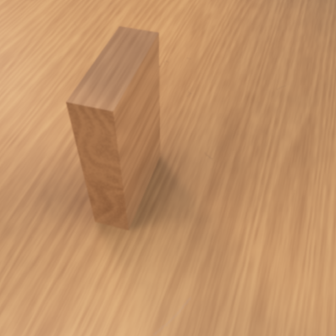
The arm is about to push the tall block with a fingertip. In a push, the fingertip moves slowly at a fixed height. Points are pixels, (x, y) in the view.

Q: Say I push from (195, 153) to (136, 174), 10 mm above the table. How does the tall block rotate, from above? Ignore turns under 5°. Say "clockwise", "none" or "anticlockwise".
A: anticlockwise
